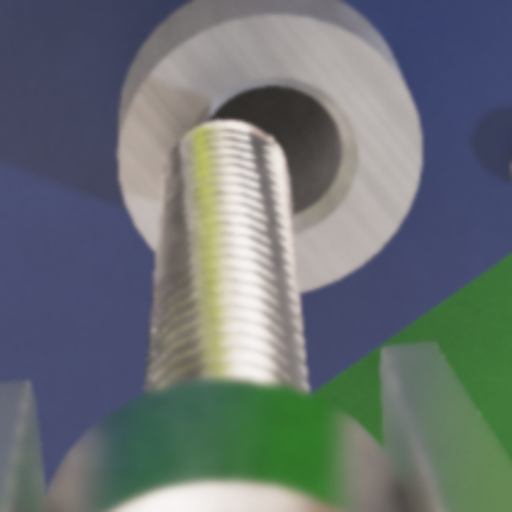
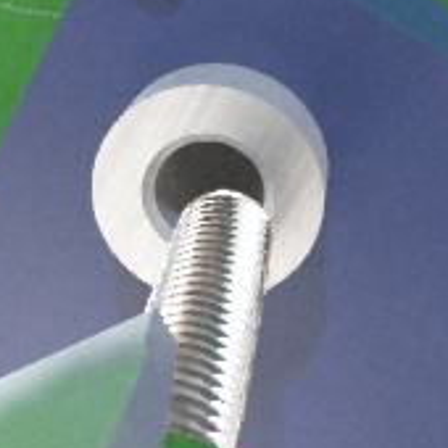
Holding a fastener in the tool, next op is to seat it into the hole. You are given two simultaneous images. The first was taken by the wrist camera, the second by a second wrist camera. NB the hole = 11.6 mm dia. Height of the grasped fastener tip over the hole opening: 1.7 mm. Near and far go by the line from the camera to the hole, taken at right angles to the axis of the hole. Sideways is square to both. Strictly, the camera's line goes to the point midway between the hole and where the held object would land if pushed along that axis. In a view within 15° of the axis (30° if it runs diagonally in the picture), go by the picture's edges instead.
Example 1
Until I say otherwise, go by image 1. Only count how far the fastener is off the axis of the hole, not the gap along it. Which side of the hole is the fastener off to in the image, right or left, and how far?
Left, 3.8 mm
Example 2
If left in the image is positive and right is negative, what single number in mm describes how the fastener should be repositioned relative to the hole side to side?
-3.8 mm
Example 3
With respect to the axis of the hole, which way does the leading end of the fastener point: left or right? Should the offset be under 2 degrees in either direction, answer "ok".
right
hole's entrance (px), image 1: (271, 159)
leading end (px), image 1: (225, 176)
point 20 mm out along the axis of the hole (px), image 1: (295, 277)
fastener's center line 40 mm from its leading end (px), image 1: (226, 480)
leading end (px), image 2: (225, 231)
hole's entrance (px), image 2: (207, 196)
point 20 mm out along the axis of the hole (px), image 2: (170, 283)
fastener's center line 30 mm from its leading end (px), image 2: (179, 407)
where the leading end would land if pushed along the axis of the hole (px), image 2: (228, 225)
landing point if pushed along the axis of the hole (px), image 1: (224, 167)
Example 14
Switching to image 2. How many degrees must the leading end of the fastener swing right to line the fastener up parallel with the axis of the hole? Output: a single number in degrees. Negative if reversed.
2.2
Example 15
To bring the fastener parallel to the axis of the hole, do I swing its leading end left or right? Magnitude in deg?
right, 2.2 degrees
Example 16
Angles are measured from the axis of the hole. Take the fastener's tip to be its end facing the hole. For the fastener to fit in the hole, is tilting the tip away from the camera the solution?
Yes
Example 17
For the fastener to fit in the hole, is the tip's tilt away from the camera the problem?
No
